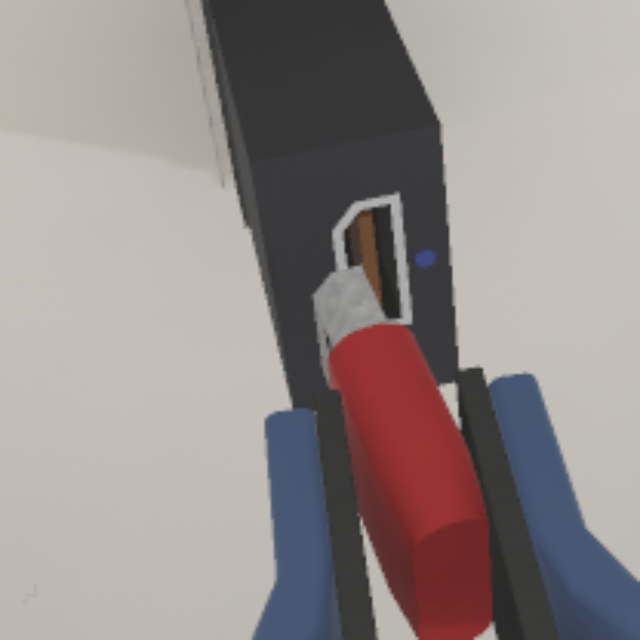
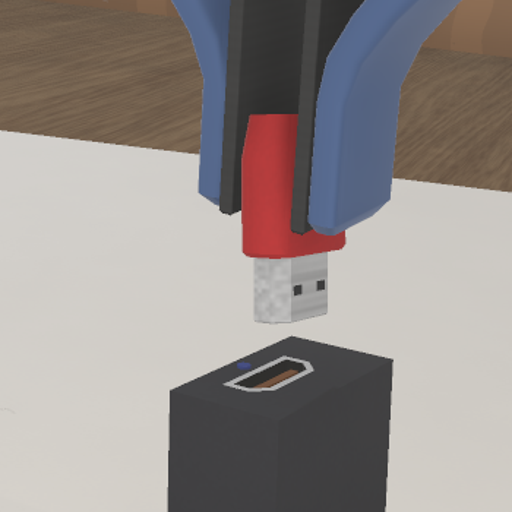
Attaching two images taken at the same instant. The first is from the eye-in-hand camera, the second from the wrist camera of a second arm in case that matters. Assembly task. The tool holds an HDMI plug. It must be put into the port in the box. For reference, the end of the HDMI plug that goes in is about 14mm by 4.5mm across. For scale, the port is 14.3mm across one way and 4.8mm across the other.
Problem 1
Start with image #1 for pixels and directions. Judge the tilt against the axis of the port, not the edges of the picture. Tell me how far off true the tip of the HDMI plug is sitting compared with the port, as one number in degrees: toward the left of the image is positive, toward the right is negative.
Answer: 5°
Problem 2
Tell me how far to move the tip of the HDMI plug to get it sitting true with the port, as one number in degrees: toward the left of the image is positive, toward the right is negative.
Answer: -5°
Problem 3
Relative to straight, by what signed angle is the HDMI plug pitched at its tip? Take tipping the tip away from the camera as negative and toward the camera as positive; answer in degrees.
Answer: +7°
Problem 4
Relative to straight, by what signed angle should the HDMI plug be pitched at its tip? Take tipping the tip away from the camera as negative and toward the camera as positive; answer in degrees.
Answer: -7°
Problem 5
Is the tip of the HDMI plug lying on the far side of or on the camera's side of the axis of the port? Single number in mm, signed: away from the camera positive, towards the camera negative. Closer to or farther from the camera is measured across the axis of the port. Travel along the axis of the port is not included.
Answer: -3
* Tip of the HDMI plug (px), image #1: [341, 325]
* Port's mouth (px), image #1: [372, 267]
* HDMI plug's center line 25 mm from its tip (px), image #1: [441, 555]
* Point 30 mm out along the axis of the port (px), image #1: [452, 504]
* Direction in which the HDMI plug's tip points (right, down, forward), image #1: [-0.30, -0.63, 0.71]
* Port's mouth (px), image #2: [274, 375]
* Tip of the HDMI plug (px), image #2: [295, 317]
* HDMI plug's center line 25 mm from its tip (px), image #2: [294, 135]
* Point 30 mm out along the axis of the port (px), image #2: [281, 168]
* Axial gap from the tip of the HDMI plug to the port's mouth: 10 mm
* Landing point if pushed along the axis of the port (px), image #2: [292, 387]
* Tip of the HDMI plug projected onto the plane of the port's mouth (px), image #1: [320, 254]
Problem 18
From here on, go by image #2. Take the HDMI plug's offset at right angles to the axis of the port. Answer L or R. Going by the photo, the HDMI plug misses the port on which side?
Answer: R
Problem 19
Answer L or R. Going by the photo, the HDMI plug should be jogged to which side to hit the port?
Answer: L
